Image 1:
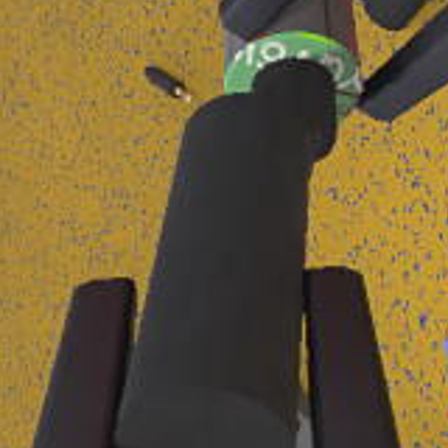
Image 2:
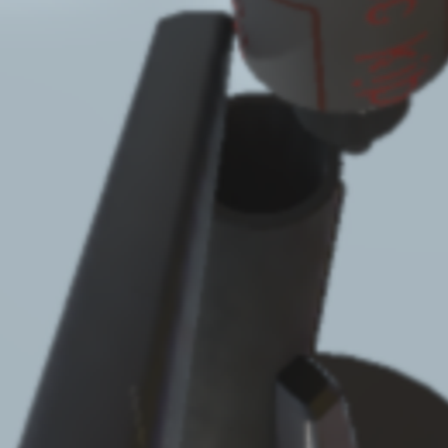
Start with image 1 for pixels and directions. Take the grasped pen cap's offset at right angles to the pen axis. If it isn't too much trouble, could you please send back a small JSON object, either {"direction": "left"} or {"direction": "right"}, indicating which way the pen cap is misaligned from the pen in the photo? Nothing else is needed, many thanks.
{"direction": "left"}

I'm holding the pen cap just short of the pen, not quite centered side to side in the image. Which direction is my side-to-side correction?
Rightward.

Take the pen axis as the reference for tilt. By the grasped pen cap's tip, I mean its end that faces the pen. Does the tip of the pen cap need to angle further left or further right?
Further left

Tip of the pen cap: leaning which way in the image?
Right

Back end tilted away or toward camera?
toward

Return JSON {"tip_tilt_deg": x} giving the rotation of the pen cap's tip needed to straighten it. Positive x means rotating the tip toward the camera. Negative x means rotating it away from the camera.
{"tip_tilt_deg": 8}

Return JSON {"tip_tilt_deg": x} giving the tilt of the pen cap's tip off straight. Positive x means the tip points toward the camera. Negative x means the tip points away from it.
{"tip_tilt_deg": -8}

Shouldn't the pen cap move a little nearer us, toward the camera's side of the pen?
No
